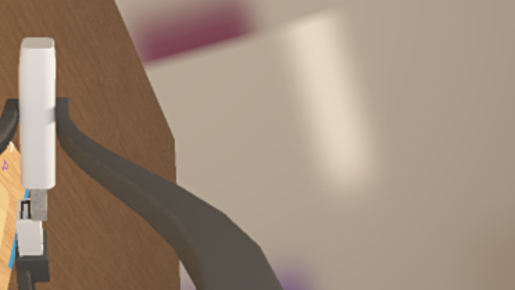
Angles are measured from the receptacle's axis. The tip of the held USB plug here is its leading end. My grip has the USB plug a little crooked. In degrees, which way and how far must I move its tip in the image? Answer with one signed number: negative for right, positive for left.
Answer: -3°
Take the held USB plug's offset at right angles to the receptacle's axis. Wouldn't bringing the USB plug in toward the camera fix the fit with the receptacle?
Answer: No
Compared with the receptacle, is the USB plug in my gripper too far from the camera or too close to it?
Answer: It's too close to the camera.
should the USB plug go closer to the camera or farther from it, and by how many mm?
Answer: farther from the camera, 6.1 mm
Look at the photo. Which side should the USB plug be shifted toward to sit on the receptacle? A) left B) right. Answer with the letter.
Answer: A
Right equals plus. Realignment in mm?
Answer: -3.4 mm
